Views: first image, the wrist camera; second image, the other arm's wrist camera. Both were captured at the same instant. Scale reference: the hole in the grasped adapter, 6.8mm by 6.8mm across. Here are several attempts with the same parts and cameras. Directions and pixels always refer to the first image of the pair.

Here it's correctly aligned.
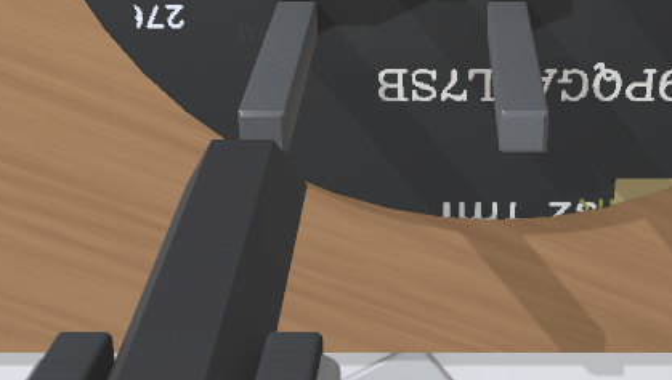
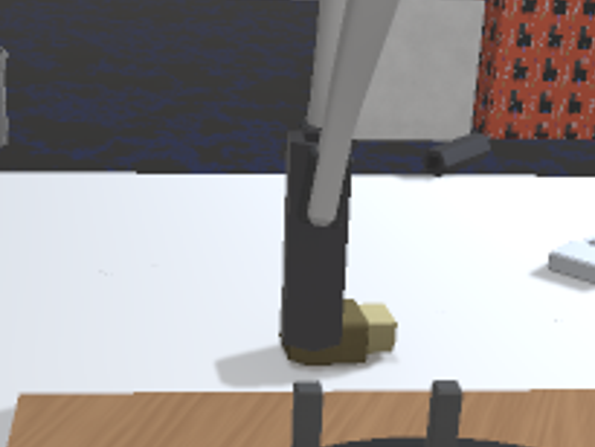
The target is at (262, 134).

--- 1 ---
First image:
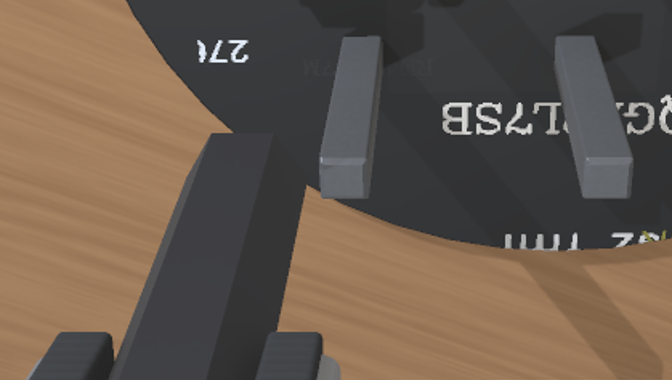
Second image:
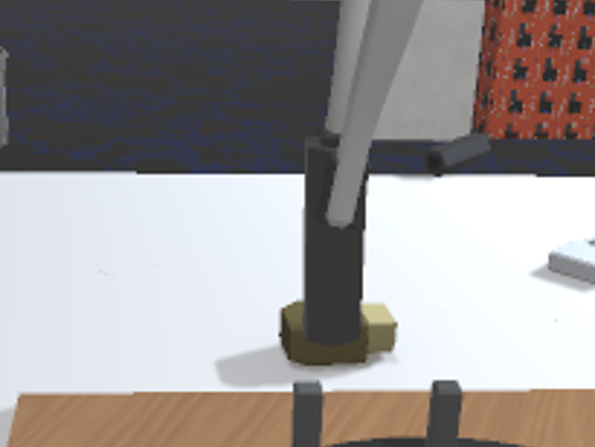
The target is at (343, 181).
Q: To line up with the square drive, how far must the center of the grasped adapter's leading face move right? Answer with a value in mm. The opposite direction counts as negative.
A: +12
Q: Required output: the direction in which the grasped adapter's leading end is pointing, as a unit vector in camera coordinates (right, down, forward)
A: [0.00, -0.45, 0.89]

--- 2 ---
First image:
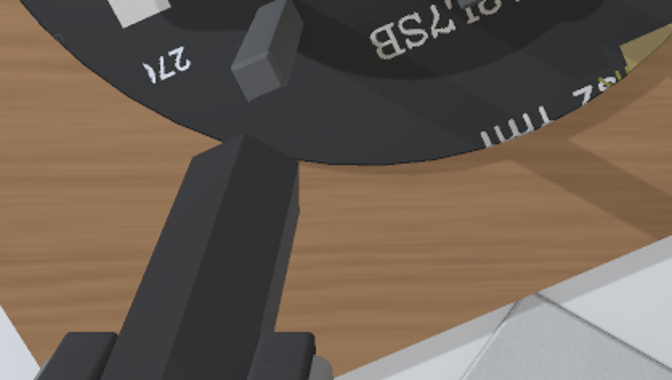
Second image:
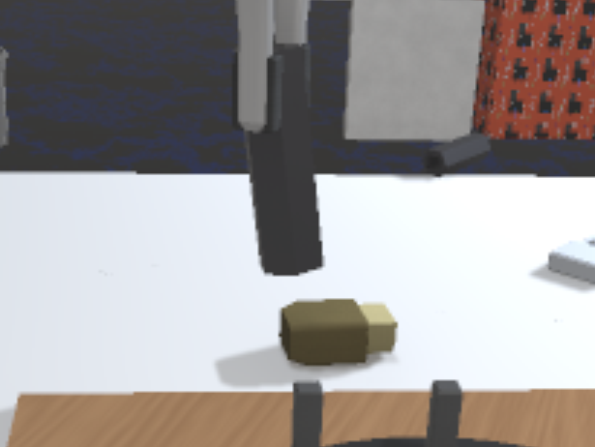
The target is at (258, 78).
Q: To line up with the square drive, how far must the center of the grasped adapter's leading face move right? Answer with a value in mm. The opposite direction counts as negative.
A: -3
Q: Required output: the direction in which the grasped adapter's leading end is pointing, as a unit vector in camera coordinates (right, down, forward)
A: [0.00, -0.42, 0.91]
